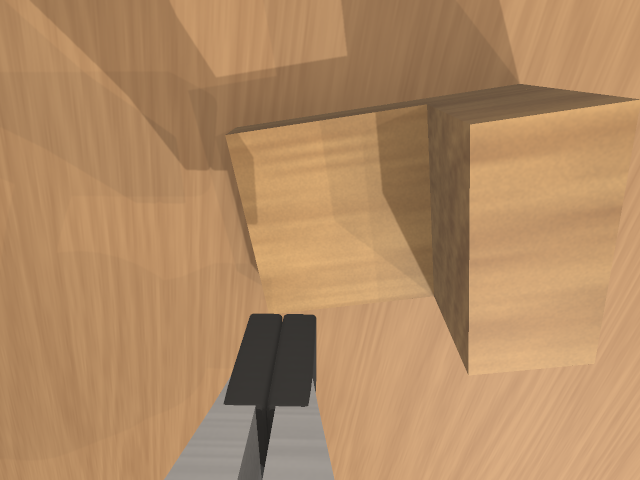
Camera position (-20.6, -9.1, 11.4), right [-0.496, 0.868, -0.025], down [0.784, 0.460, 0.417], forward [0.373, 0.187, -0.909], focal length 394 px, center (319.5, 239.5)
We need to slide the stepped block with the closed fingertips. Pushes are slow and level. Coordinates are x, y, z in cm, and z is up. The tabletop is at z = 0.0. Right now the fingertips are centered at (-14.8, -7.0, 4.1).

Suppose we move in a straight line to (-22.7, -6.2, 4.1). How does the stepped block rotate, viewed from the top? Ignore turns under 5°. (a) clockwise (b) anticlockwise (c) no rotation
a

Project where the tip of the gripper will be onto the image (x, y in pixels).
(555, 34)

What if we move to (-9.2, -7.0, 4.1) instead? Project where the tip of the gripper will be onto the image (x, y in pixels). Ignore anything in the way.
(195, 478)

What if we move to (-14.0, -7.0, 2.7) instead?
(277, 331)
